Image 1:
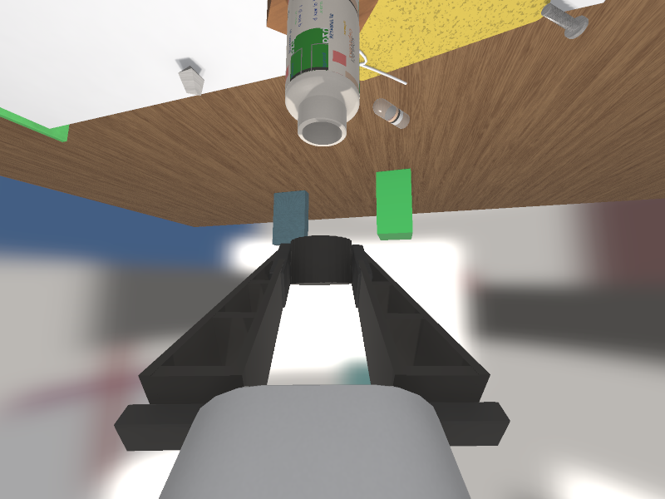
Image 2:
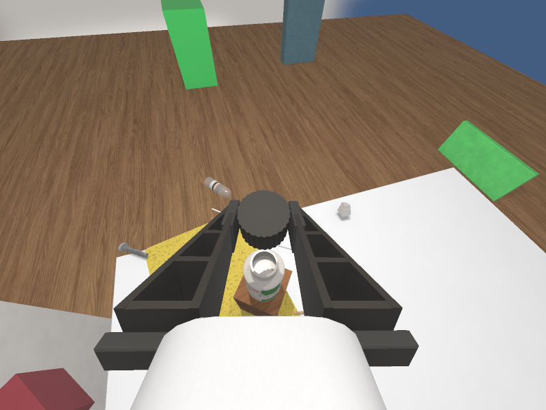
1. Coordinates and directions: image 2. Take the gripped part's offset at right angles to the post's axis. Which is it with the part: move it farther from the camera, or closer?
Move it closer to the camera, 6.7 mm.
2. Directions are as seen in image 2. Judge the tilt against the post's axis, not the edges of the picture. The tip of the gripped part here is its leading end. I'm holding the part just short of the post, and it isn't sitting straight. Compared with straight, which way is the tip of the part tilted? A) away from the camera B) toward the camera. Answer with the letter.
A
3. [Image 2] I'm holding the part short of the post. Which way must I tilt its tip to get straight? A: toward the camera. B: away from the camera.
A
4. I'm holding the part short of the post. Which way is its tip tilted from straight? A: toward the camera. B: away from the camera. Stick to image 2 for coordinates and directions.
B
